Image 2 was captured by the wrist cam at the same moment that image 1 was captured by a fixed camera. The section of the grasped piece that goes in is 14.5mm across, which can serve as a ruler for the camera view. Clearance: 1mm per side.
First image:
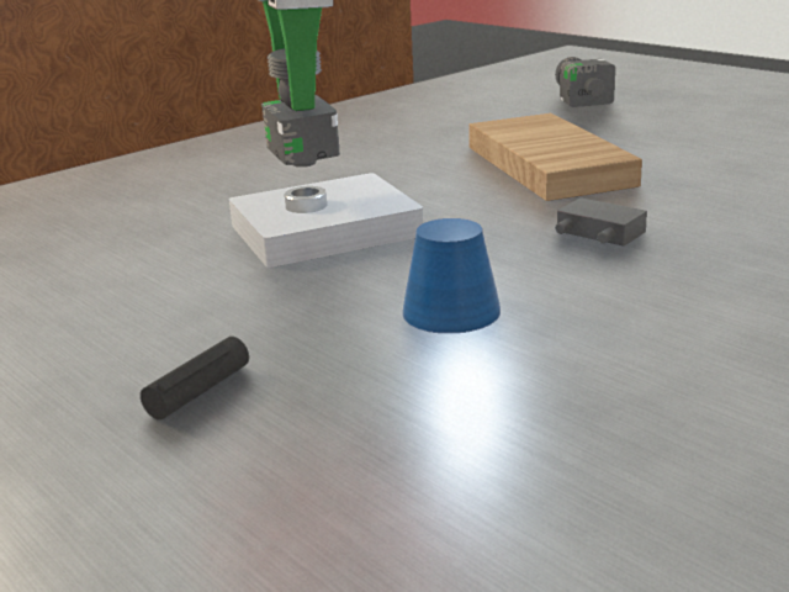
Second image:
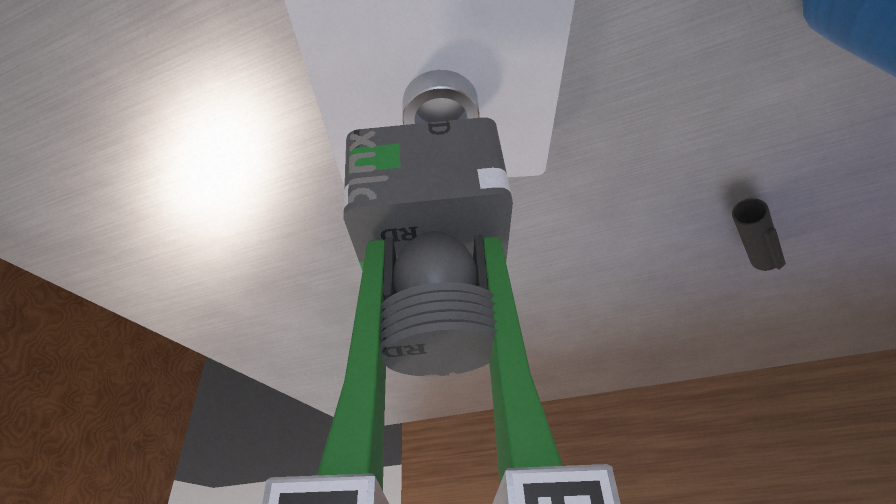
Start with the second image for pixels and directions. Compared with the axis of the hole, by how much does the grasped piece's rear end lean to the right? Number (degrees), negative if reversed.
+3
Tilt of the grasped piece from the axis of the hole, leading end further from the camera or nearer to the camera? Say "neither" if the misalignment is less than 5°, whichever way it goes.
neither
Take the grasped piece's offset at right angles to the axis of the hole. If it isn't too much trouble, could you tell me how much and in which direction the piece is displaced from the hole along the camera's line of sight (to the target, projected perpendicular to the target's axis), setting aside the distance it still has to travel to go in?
2 mm toward the camera
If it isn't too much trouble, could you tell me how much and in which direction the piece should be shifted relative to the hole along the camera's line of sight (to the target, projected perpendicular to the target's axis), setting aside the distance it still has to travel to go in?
2 mm away from the camera
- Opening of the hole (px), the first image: (305, 192)
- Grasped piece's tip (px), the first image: (304, 163)
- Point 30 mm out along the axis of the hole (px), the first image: (300, 141)
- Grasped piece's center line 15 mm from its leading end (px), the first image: (301, 137)
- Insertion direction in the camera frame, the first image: [0.05, 0.91, 0.41]
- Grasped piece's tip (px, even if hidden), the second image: (423, 149)
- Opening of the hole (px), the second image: (441, 120)
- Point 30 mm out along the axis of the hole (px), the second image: (444, 192)
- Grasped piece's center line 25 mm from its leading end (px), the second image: (430, 217)
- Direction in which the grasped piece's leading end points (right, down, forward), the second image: [-0.09, -0.83, 0.55]
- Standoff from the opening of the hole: 15 mm
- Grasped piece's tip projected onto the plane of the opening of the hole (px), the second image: (423, 114)
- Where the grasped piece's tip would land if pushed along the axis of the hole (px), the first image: (306, 188)
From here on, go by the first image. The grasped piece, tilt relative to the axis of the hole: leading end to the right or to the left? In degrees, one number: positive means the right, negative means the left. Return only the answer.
0
